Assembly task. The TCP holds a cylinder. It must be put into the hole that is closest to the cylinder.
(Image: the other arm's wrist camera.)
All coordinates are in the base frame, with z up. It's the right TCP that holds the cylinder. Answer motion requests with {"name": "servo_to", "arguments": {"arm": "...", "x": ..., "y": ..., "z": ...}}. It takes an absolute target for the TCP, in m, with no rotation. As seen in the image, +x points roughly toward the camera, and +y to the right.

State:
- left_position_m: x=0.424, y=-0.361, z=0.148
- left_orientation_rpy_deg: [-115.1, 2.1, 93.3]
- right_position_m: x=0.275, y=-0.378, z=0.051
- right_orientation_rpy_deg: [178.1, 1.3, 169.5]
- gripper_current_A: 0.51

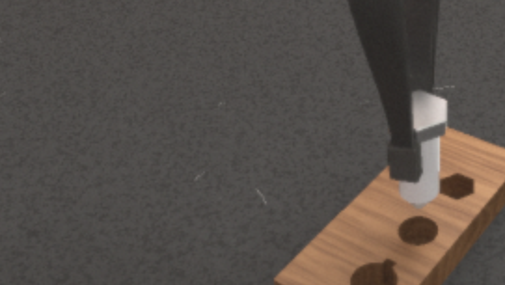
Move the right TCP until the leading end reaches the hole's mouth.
{"name": "servo_to", "arguments": {"arm": "right", "x": 0.280, "y": -0.378, "z": 0.042}}
